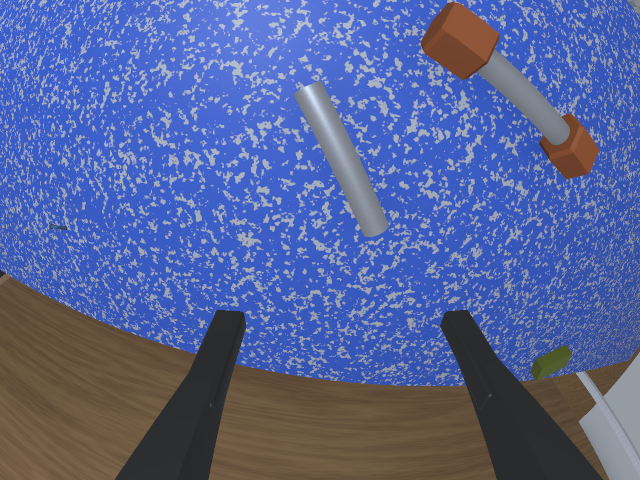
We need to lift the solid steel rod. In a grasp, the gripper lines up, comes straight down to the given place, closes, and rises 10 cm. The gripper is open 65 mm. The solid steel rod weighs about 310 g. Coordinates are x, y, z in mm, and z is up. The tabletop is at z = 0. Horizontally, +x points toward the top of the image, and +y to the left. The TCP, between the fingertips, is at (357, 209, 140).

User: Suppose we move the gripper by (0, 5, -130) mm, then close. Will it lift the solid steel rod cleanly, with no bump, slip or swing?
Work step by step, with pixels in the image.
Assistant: Open fingertips: (280, 201) and (368, 203)
Their height above the table: 10 mm
Way in: a finger hits the solid steel rod at (371, 211).
Answer: No

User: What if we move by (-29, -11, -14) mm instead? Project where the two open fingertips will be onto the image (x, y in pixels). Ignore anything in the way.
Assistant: (289, 350) and (436, 346)

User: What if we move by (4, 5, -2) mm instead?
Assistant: (229, 305) and (427, 307)

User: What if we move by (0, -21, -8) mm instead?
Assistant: (311, 305) and (481, 300)

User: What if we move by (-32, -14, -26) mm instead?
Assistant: (298, 335) and (433, 331)
